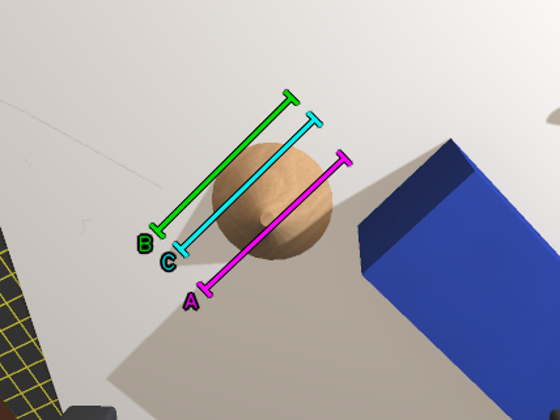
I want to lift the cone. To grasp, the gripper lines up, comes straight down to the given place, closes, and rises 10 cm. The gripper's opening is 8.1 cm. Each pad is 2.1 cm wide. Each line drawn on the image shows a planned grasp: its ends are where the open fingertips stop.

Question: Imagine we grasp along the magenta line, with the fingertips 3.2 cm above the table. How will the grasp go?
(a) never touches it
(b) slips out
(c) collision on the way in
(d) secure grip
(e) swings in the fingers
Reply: a
